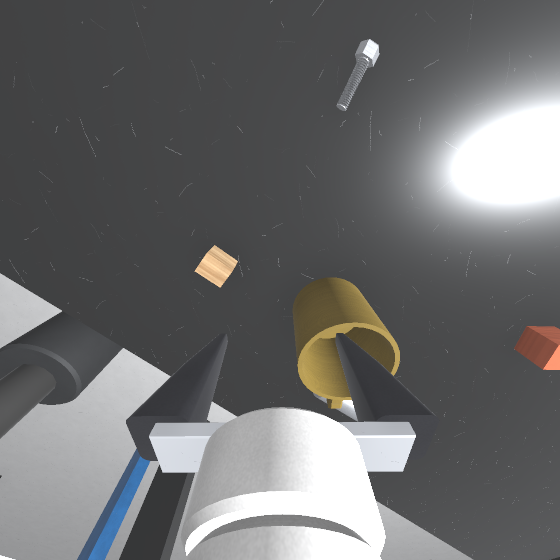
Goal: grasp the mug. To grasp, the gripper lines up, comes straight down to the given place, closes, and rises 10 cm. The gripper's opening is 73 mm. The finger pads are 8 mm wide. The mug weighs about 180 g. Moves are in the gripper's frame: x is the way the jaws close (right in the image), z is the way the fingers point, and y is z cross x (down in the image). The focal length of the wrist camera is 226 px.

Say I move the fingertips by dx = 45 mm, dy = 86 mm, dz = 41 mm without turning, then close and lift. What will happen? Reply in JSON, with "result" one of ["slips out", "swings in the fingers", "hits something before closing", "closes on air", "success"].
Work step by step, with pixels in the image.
Open fingertips: (290, 381) and (363, 380)
Their height above the table: 37 mm
Way in: clear.
The fingers overlap it by 27 mm from their tips.
Width at the pads: 11 mm
Once gripped, the pads press on it head-on.
Weight: about 180 g
Center of mass: (334, 334), 52 mm horizontally from the middle of where it's gripped
The pads can hold that.
Answer: {"result": "success"}

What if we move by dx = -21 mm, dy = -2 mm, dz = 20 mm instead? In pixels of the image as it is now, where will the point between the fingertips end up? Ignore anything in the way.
(253, 318)

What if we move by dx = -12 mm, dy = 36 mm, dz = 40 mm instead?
(267, 341)

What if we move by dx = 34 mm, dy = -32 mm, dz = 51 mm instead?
(321, 266)

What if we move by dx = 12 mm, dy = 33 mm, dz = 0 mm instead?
(298, 373)
